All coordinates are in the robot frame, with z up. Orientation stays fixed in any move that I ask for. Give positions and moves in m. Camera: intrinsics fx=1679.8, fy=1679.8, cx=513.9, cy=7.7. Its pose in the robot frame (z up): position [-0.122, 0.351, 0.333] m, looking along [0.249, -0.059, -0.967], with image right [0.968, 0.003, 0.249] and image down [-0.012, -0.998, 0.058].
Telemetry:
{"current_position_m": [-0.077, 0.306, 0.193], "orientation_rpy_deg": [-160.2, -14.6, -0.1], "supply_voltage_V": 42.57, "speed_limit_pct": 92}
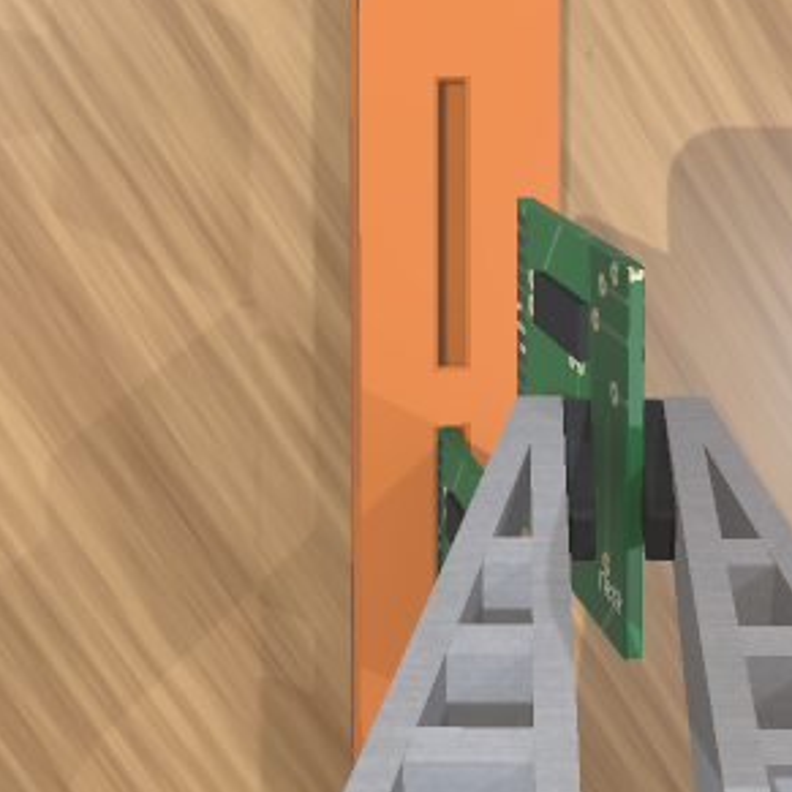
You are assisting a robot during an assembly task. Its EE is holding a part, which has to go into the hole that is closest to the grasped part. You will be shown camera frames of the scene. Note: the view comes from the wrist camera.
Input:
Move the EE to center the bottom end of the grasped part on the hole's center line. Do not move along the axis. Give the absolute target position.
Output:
[-0.077, 0.314, 0.193]
